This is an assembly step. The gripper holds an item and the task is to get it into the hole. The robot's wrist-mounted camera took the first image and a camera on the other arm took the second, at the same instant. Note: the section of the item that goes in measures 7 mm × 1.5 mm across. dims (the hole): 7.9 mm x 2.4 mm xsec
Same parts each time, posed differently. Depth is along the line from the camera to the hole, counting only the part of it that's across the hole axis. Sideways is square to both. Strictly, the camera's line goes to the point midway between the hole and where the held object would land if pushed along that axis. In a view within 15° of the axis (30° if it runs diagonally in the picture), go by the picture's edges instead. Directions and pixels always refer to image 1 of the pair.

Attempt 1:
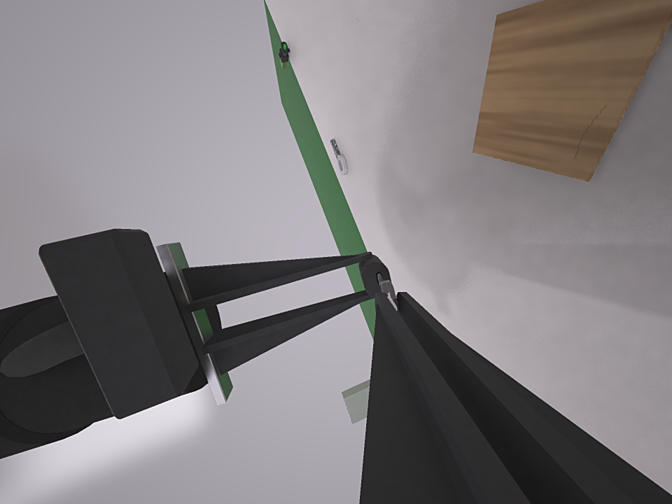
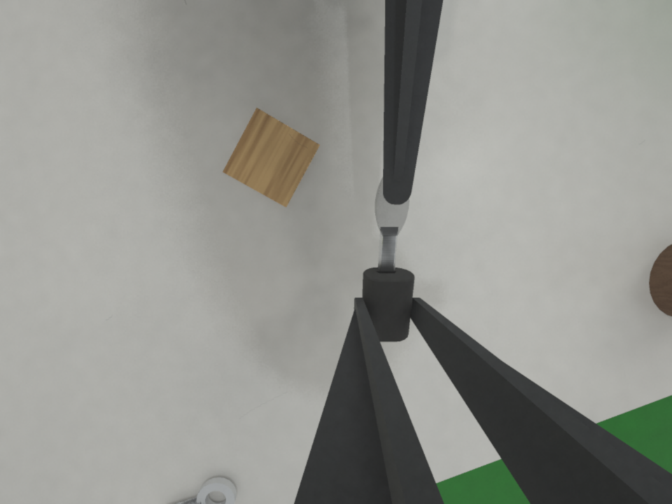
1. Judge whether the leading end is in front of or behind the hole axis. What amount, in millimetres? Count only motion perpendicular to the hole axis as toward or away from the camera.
0.0 mm

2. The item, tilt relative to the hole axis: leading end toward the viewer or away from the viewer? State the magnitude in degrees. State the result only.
0.2° toward

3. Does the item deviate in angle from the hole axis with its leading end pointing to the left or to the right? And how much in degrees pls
0.4° right
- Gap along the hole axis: 0.6 mm

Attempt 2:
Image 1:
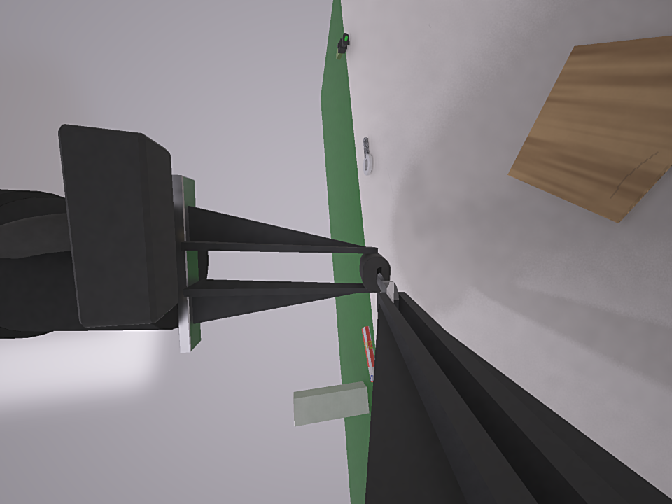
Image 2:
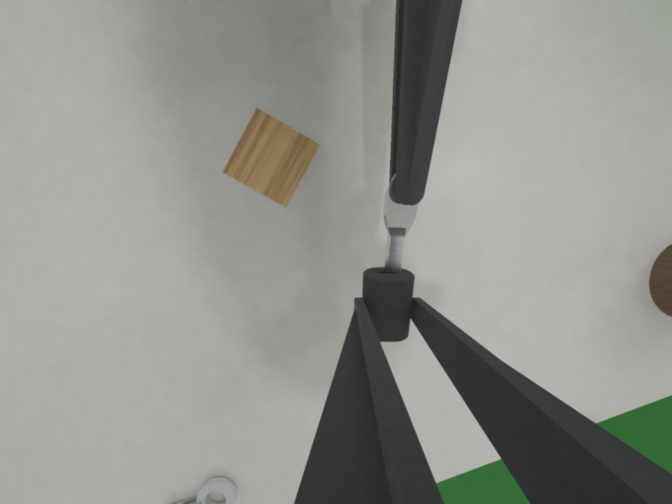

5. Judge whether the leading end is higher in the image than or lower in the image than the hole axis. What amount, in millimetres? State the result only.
2.6 mm lower

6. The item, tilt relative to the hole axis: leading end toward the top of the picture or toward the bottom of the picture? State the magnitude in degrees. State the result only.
2.4° up

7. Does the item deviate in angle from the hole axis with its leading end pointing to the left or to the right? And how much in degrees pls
1.7° left
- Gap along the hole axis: 0.3 mm
